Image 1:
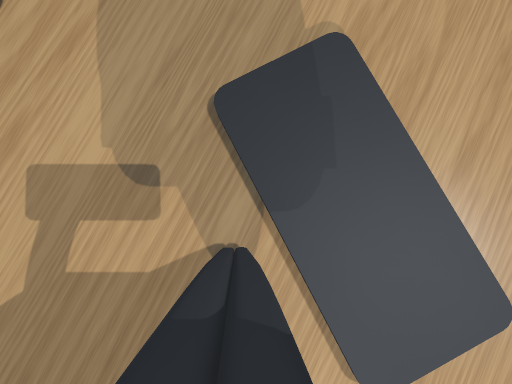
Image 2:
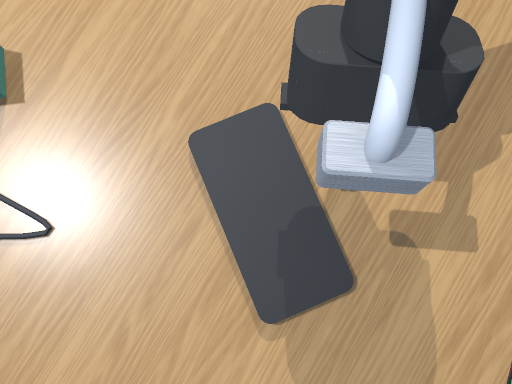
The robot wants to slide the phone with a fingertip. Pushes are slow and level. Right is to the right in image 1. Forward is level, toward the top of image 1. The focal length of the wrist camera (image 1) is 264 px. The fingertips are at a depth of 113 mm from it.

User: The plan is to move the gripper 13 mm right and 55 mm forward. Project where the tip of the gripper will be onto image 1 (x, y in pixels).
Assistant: (264, 139)

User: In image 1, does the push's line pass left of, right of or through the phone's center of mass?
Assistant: Left of it

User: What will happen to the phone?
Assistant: It slides, and turns clockwise by about 15° (seen from above).

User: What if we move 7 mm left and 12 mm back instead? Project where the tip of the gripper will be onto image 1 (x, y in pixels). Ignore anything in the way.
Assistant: (218, 291)

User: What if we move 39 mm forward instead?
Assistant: (236, 173)
